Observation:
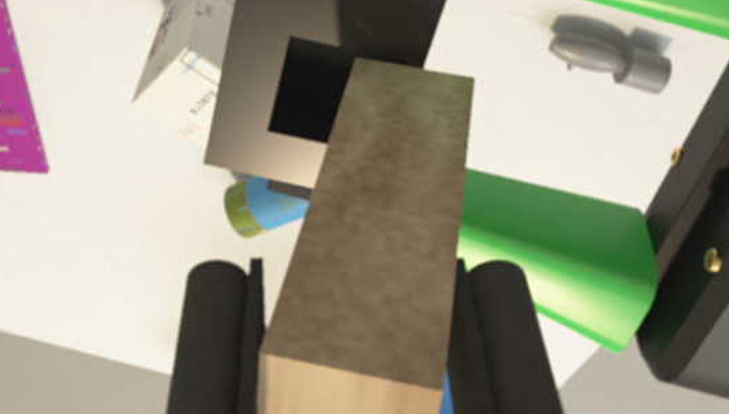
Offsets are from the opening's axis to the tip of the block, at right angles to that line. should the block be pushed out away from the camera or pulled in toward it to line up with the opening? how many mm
pulled in toward the camera, 1.7 mm
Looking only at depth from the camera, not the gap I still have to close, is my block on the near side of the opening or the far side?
It's on the far side.
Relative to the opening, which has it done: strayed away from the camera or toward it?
away
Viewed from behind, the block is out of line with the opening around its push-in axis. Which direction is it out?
Counterclockwise
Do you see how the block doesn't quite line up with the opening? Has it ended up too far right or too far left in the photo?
It's ended up too far right.
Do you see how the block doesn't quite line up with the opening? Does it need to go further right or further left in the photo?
It needs to go further left.
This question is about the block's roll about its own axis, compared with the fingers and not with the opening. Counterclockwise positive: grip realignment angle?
+4°
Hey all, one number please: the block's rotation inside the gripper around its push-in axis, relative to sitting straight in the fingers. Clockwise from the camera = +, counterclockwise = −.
4°
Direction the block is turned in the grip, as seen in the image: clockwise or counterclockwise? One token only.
clockwise
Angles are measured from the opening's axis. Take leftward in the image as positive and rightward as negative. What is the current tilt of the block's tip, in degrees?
-8°
